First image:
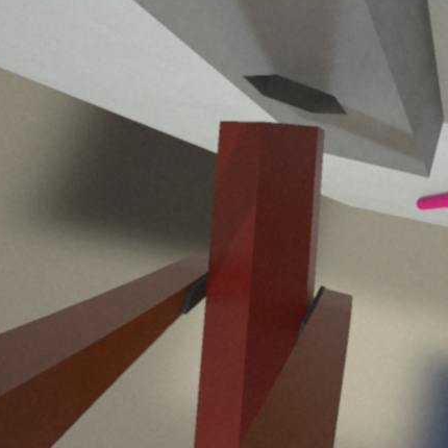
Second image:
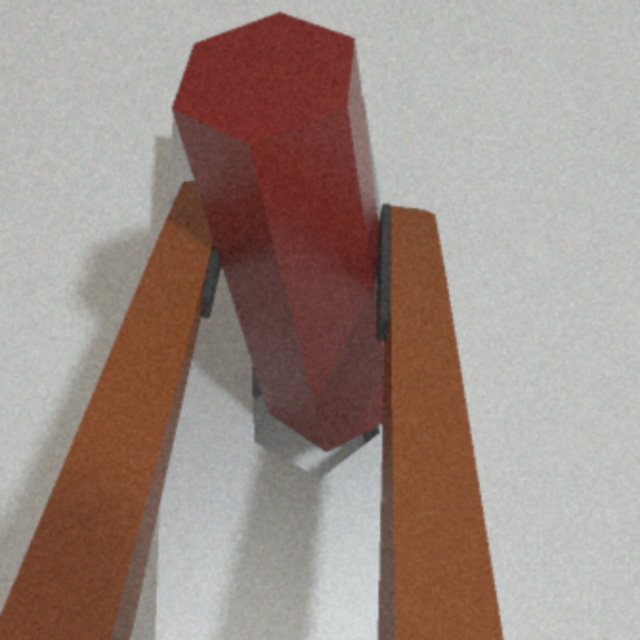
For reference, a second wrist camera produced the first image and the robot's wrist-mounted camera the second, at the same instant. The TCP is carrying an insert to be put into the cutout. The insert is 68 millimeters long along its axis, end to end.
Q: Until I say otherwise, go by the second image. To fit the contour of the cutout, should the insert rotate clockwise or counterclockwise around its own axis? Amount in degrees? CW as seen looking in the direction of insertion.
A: 11° counterclockwise

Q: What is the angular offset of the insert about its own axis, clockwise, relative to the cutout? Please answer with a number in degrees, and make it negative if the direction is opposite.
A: 11

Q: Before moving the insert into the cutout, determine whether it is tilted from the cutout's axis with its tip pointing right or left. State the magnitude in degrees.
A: 13° right

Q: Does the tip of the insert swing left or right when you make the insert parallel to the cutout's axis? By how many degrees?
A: 13° left
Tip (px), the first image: [275, 125]
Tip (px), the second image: [333, 381]
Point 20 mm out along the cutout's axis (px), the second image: [323, 357]
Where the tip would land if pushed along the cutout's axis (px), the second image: [329, 395]
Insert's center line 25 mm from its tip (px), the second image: [313, 291]
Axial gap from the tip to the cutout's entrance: 8 mm
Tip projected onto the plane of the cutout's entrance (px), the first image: [286, 94]

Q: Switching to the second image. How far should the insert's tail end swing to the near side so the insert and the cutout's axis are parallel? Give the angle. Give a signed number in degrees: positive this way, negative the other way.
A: 9

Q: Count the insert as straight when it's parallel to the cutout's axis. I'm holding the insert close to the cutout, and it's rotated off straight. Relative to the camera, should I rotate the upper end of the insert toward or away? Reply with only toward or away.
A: toward
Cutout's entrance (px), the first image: [296, 95]
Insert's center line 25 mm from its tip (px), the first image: [267, 240]

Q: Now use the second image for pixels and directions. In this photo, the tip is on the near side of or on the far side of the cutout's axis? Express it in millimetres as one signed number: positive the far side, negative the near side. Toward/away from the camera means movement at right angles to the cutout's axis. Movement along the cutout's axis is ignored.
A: 1

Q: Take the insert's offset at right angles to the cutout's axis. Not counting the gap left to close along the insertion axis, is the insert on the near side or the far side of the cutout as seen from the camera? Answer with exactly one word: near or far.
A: far
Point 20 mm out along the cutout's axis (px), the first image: [267, 182]
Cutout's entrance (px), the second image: [314, 399]
